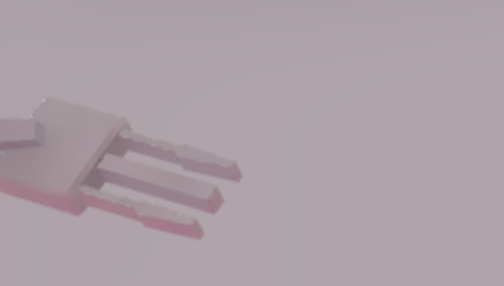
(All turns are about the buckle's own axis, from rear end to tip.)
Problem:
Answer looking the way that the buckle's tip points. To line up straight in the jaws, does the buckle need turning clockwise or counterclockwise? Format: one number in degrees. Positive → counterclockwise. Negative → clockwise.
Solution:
-18
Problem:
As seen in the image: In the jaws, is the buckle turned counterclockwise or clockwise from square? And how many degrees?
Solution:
18° clockwise
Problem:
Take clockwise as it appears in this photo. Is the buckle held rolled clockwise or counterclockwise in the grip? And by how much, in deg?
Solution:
18° clockwise
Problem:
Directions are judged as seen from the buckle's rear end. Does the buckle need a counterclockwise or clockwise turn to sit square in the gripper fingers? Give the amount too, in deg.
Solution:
18° clockwise
